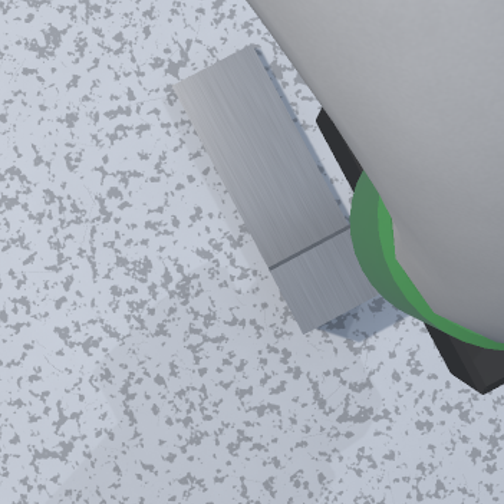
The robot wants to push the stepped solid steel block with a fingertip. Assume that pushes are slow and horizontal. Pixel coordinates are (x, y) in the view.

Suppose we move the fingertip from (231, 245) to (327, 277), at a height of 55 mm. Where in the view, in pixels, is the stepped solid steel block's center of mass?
(302, 233)

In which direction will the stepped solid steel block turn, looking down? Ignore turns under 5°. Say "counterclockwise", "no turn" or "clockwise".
counterclockwise
